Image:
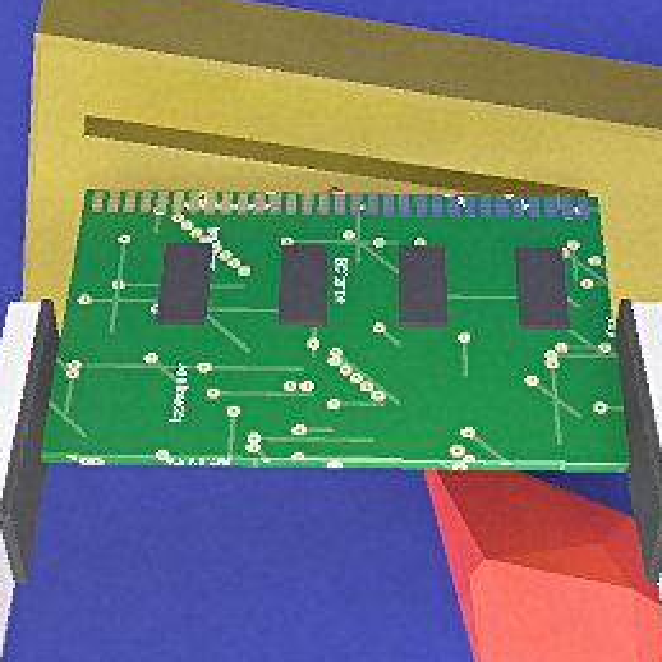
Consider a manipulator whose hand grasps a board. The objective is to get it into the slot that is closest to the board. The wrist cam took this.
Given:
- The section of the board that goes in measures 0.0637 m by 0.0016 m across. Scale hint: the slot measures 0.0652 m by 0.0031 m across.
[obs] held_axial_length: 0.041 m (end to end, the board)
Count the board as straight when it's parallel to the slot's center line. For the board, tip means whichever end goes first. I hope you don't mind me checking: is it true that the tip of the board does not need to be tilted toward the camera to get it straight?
Yes

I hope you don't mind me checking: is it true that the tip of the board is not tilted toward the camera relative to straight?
No

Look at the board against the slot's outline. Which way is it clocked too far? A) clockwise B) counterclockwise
B

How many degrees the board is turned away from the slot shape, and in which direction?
10.4° counterclockwise
